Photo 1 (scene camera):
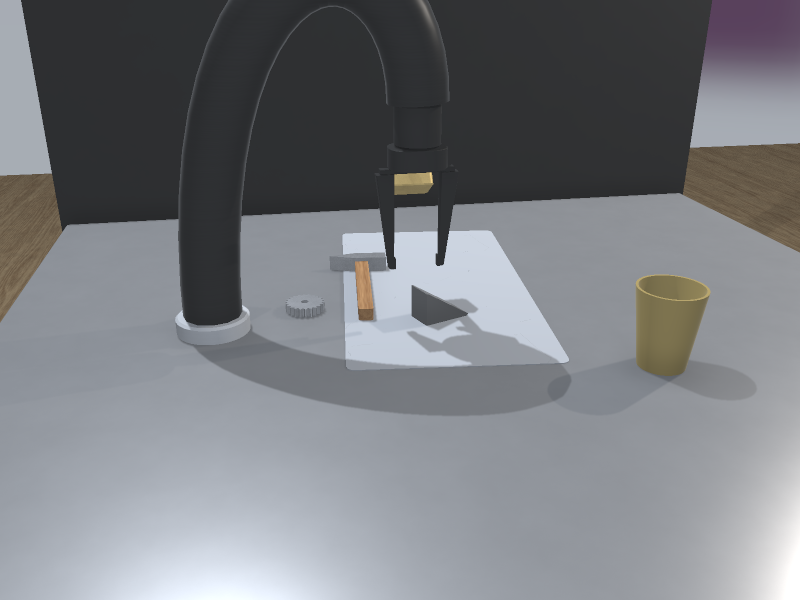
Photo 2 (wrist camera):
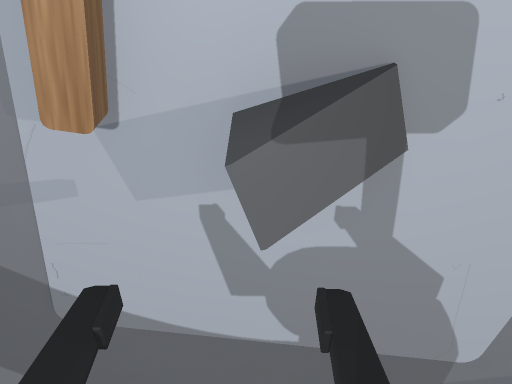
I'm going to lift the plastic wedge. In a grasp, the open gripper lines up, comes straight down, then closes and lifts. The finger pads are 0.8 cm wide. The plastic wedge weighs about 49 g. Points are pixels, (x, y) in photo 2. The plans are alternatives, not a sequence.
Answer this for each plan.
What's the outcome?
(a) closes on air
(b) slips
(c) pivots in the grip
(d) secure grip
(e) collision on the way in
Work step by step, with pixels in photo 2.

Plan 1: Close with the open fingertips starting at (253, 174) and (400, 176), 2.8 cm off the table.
Way in: a finger hits the plastic wedge at (248, 205).
Answer: e

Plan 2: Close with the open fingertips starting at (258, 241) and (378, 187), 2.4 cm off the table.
Way in: clear.
The fingers overlap it by 0.2 cm from their tips.
They meet a corner or a slope.
That's too steep for friction to hold.
Answer: b
